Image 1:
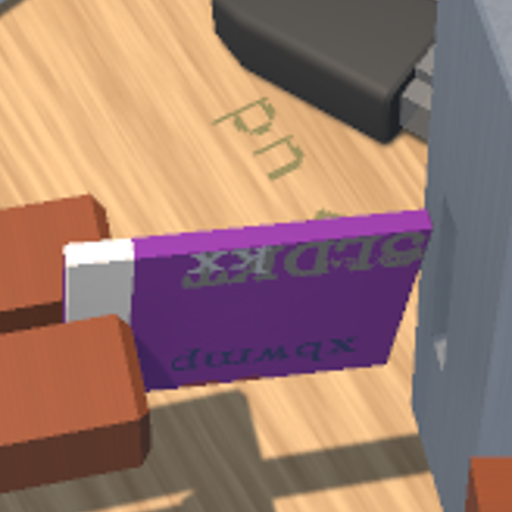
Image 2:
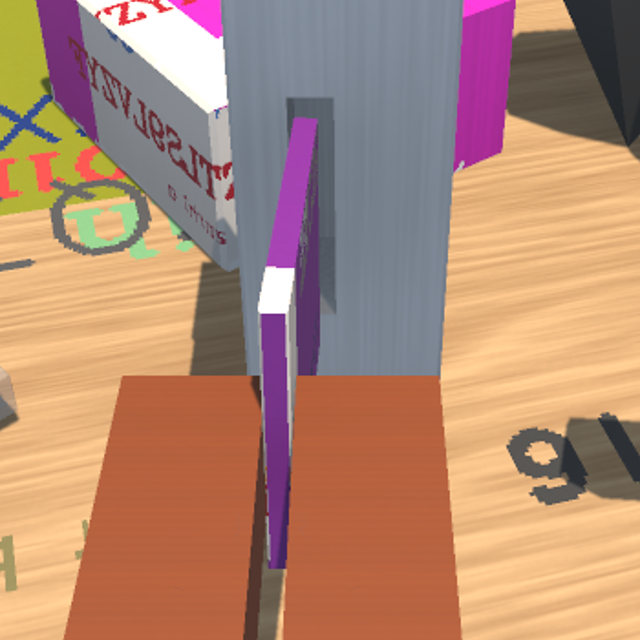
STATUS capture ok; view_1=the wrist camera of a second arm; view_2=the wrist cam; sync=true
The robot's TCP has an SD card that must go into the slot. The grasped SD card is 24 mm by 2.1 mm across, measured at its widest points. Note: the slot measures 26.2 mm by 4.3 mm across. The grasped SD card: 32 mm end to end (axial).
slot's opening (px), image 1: (443, 287)
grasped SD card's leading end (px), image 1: (406, 291)
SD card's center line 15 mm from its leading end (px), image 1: (248, 308)
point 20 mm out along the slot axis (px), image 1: (233, 334)
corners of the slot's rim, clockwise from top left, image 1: (443, 190), (457, 231), (443, 372), (431, 335)
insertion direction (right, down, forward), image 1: [0.97, -0.22, 0.05]
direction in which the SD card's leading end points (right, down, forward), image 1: [0.98, -0.10, 0.17]
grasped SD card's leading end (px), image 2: (307, 234)
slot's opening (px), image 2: (312, 213)
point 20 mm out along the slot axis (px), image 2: (307, 357)
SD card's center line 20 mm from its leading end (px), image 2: (290, 355)
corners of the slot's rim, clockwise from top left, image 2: (286, 97), (333, 97), (336, 314), (294, 314)
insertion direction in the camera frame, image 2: [0.00, -0.64, 0.77]
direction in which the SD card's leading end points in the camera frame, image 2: [0.04, -0.52, 0.85]
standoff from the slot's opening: 3 mm
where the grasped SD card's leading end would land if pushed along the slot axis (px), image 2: (308, 212)
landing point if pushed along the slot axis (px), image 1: (442, 283)
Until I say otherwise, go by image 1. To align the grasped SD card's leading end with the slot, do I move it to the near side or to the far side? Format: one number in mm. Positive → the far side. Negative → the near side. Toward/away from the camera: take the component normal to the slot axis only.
0
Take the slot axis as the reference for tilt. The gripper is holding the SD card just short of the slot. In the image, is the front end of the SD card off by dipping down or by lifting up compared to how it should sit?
down
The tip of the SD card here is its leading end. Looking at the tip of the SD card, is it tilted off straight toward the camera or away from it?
Away
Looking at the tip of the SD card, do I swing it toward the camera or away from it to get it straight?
Toward
